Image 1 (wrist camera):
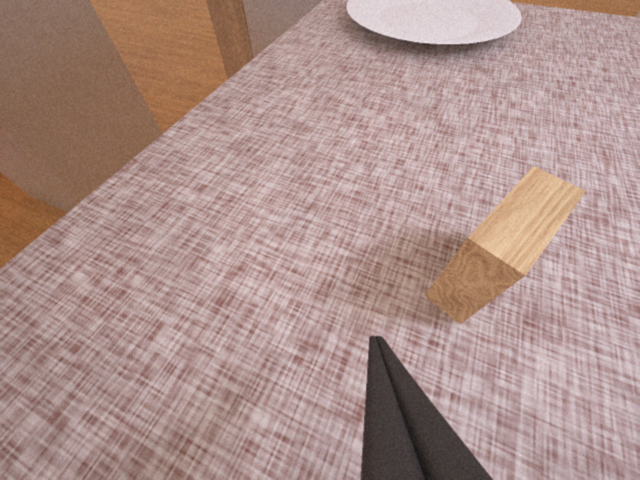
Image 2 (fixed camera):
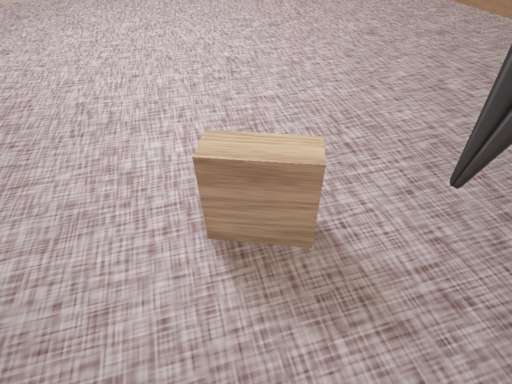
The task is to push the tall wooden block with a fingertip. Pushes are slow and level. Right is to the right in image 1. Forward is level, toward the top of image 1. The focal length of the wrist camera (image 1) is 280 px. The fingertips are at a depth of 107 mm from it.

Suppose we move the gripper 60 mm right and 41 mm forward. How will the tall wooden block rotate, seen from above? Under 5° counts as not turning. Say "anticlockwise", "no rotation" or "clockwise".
no rotation

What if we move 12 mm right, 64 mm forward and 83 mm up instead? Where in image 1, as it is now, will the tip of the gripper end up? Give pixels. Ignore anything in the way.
(442, 10)

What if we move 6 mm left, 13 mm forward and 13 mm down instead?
(353, 320)

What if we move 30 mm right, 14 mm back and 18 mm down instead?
(444, 388)

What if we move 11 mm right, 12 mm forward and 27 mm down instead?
(386, 330)

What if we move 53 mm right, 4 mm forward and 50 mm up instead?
(622, 271)

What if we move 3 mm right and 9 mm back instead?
(386, 367)

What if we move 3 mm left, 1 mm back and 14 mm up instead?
(373, 333)
